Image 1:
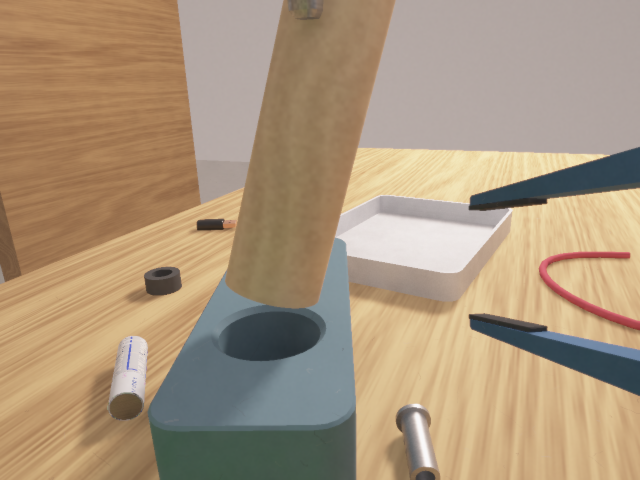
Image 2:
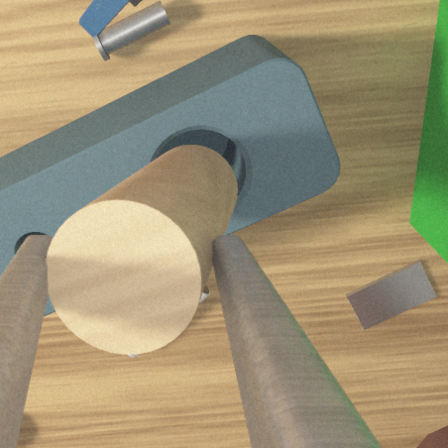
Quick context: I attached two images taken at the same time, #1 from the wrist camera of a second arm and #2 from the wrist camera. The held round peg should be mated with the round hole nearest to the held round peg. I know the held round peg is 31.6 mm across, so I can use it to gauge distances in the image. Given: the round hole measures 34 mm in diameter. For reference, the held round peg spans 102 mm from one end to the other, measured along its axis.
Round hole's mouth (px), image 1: [269, 329]
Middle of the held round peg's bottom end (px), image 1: [272, 288]
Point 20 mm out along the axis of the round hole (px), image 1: [265, 274]
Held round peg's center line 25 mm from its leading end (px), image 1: [289, 216]
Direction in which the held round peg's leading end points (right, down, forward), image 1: [-0.24, 0.95, 0.22]
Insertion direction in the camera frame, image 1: [0.03, 0.94, 0.33]
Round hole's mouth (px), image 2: [199, 176]
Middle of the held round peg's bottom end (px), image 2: [191, 190]
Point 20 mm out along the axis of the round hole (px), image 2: [205, 196]
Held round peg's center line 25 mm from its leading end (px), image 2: [180, 204]
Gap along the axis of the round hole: 13.2 mm
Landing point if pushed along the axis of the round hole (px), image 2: [188, 177]
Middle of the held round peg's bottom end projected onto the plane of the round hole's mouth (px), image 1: [275, 323]
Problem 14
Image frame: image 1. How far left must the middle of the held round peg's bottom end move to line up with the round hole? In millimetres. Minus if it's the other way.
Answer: +2.0
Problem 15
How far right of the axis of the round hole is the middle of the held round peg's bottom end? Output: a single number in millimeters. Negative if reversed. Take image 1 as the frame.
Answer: +2.0
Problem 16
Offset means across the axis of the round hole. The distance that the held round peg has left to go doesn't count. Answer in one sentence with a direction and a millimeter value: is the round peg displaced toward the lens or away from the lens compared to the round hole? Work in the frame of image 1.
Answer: It is displaced 3.6 mm away from the lens.
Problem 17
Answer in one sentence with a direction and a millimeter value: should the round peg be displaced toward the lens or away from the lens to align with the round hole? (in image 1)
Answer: It should be displaced 3.6 mm toward the lens.
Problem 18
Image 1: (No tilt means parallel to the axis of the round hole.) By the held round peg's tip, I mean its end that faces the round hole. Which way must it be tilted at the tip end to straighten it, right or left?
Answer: right
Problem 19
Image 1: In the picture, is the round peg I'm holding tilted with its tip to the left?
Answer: Yes
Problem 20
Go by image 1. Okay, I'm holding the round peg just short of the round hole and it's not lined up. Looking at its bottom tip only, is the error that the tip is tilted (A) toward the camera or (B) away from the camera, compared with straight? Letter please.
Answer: A
